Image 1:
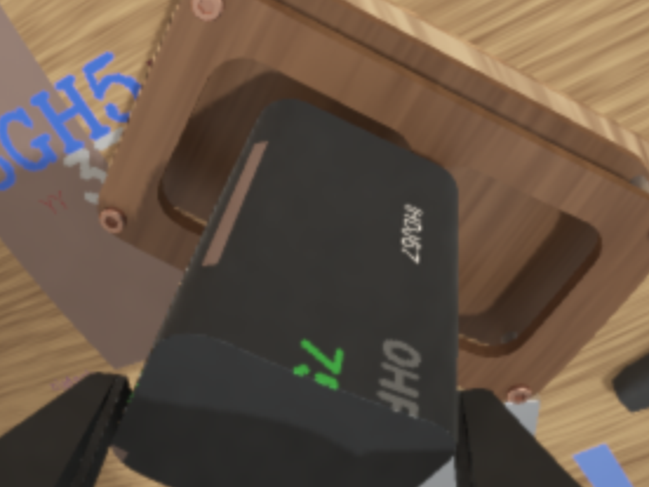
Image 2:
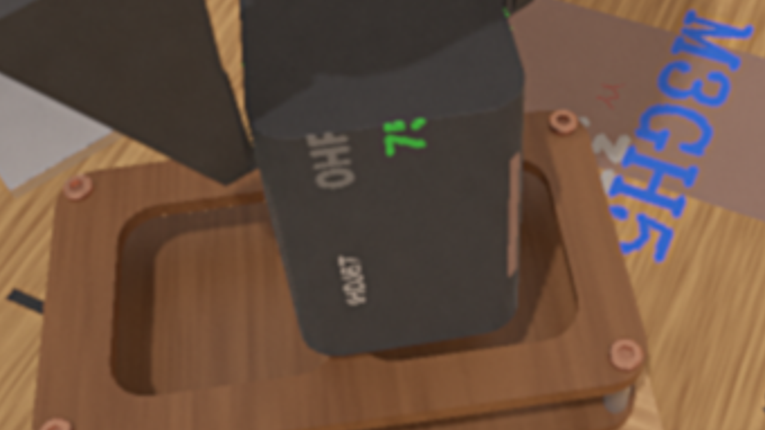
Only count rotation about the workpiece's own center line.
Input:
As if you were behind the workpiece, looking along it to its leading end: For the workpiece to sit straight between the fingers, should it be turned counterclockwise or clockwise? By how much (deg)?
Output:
27 degrees counterclockwise
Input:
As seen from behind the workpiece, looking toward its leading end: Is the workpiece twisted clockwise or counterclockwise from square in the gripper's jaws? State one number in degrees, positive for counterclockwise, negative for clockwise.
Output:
-27
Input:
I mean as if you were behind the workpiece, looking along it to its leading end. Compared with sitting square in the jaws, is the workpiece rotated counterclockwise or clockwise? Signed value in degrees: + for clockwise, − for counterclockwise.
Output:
27
